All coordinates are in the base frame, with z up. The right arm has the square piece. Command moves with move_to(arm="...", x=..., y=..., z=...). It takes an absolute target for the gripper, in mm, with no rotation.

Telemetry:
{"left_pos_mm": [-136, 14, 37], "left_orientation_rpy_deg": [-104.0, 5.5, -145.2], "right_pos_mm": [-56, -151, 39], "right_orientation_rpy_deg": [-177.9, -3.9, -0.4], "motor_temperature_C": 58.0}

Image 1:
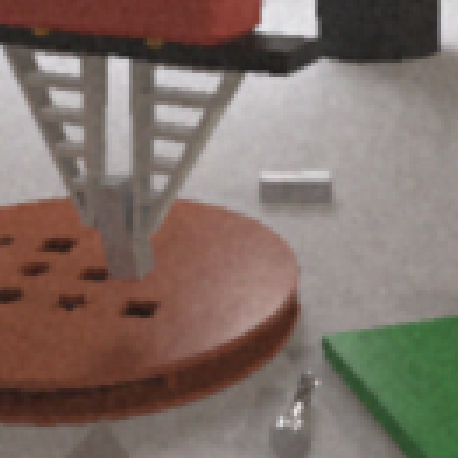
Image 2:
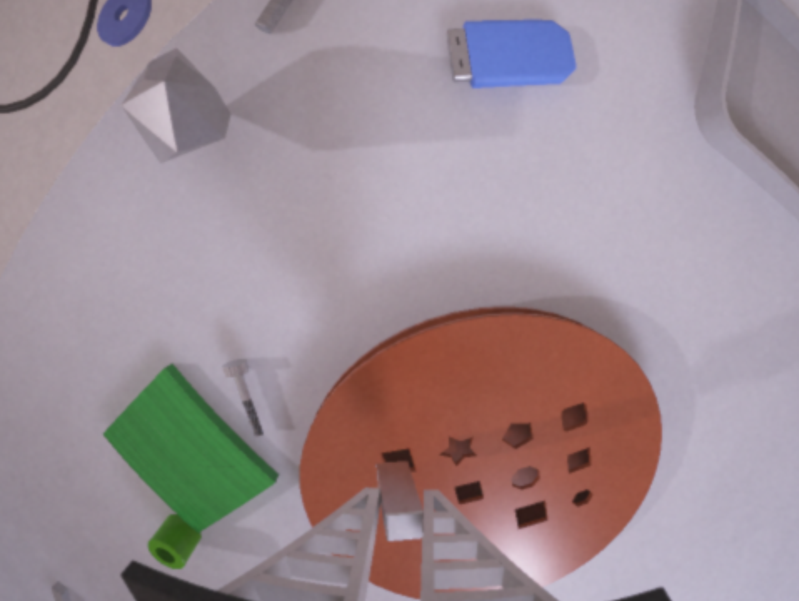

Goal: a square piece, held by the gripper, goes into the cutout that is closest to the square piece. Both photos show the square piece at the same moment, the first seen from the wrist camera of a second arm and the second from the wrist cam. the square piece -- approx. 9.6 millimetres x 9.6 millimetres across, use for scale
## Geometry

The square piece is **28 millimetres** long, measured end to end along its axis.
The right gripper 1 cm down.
move_to(arm="right", x=-56, y=-151, z=29)
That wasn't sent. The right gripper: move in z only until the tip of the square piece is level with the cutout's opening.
move_to(arm="right", x=-56, y=-151, z=26)
